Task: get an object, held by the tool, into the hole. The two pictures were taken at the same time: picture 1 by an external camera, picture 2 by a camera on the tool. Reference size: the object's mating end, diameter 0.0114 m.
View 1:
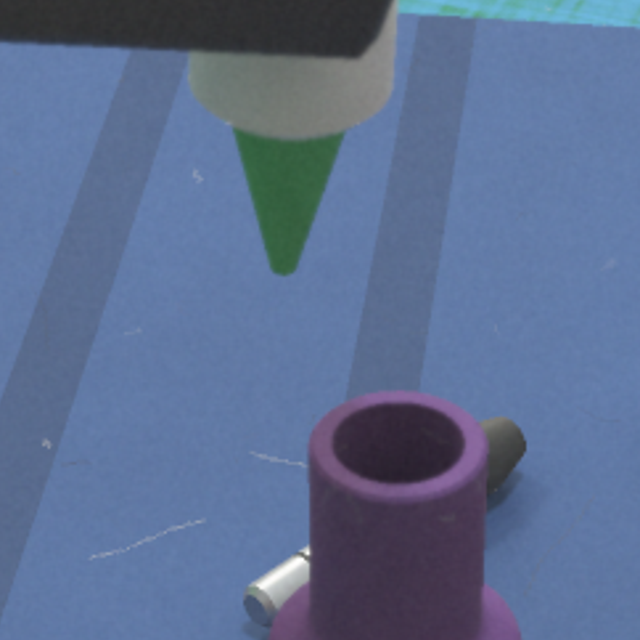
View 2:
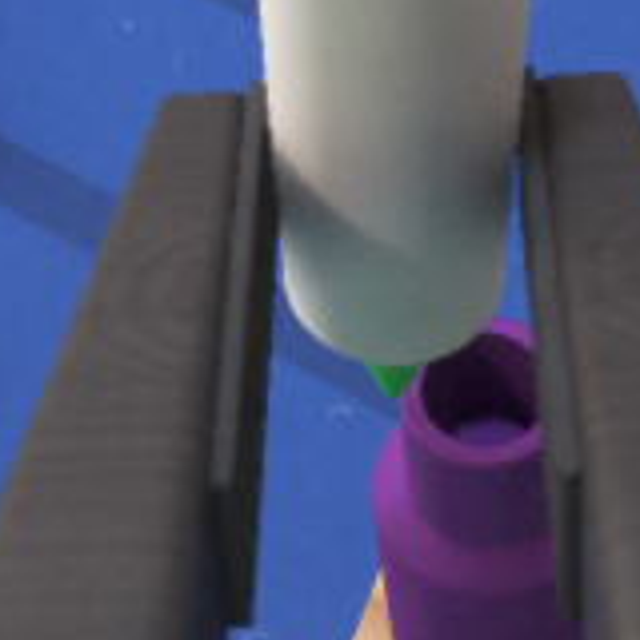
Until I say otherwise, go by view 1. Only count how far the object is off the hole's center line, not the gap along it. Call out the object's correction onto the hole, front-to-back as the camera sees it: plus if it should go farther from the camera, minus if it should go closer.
-3.6 mm
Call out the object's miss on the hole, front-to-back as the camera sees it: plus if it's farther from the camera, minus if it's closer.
+3.6 mm
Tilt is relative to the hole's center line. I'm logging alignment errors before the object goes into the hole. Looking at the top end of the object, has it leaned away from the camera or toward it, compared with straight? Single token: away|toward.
toward
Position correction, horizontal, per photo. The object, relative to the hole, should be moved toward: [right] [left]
Right
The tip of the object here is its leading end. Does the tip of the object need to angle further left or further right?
Further right
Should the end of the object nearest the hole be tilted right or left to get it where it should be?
right
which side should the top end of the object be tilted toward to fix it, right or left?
left
